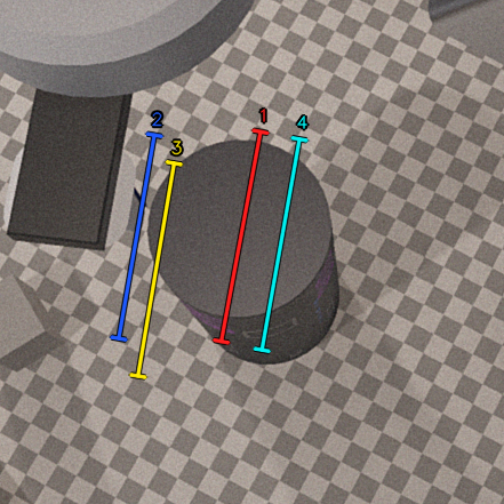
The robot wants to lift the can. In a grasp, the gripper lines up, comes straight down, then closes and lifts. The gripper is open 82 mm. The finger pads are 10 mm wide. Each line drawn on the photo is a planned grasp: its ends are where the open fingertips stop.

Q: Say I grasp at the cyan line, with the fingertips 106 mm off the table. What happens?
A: It's held firmly, and lifts cleanly.
